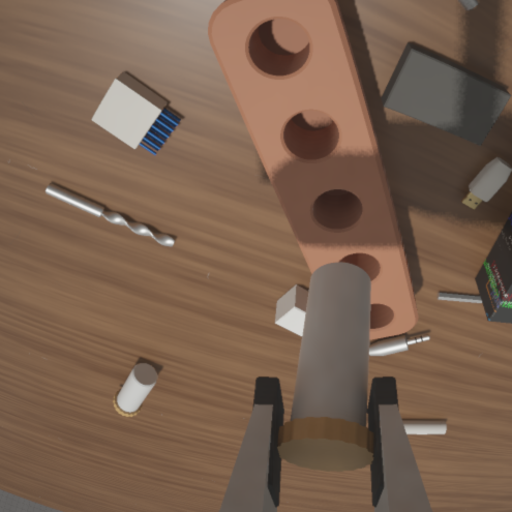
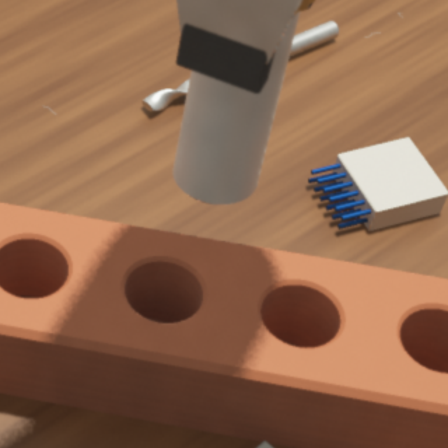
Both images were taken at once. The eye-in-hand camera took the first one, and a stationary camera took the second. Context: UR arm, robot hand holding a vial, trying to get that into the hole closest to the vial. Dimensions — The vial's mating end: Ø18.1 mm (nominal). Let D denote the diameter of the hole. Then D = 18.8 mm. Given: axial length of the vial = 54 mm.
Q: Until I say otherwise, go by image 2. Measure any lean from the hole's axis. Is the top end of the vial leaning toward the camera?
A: No
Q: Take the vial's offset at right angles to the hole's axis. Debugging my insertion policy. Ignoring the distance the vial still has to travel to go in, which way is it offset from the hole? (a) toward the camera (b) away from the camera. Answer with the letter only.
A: a
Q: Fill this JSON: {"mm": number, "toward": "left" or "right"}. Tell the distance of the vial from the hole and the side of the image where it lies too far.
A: {"mm": 5, "toward": "right"}
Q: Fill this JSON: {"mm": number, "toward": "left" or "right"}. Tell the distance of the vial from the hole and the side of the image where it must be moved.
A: {"mm": 5, "toward": "left"}
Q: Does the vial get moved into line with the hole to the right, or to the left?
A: left
